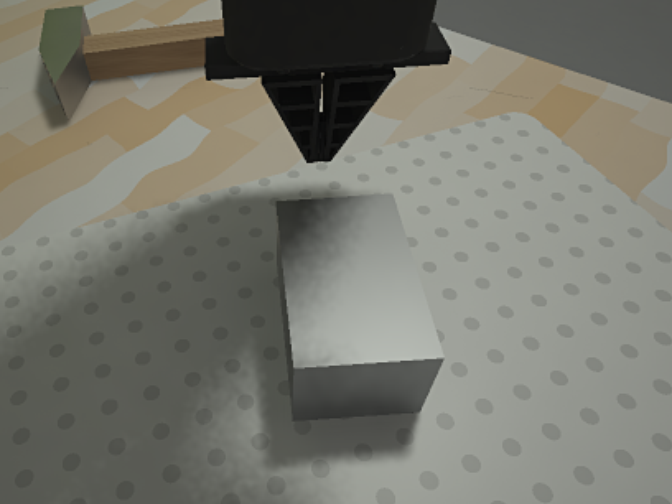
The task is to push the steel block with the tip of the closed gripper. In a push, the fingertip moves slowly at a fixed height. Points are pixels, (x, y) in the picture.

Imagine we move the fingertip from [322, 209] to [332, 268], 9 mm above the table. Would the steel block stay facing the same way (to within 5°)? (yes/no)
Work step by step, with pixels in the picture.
In the picture, it goes mostly down.
The center of mass is at [344, 302]. Projected to the push's height, it's at [342, 318].
The push's line passes through the center of mass.
Pushing down, through the center of mass, slides it with almost no turn.
Answer: yes
